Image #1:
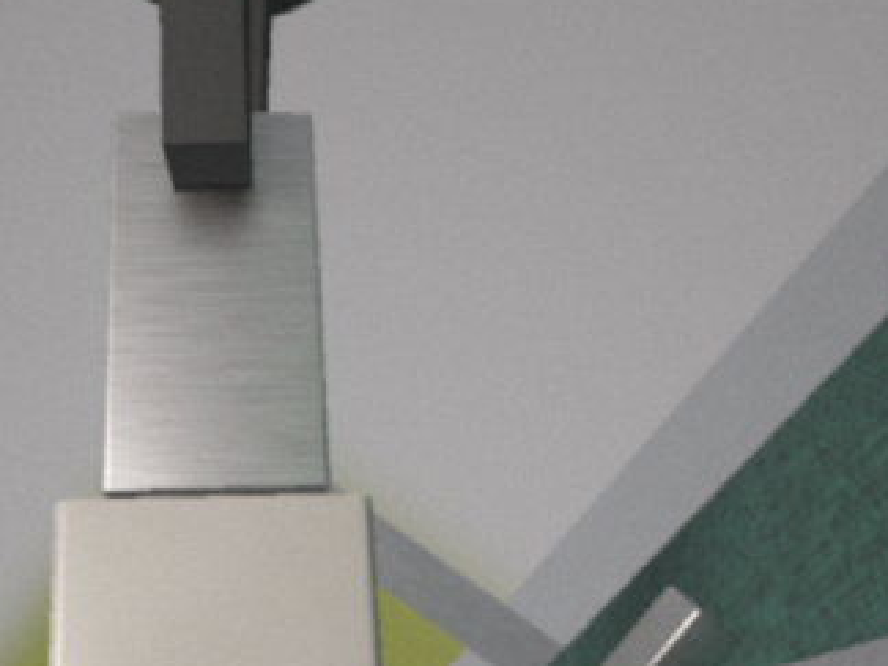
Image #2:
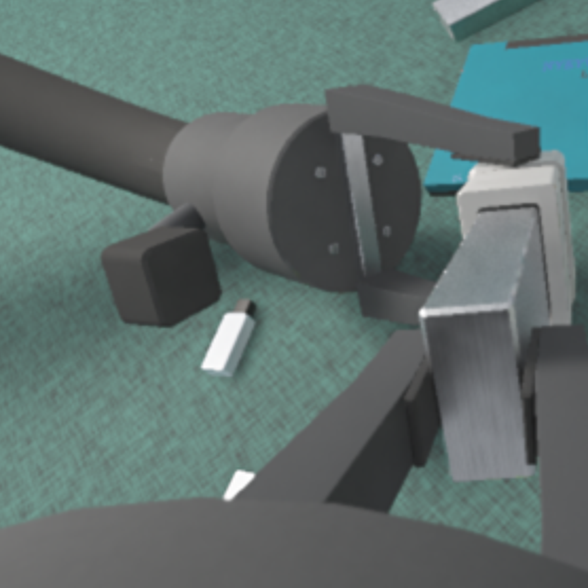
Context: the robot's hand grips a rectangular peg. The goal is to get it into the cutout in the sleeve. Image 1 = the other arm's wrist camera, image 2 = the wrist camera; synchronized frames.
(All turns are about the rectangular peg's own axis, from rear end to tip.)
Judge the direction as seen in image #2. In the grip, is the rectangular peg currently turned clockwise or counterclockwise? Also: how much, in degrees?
Counterclockwise, 3°

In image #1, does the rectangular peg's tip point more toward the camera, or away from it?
Toward
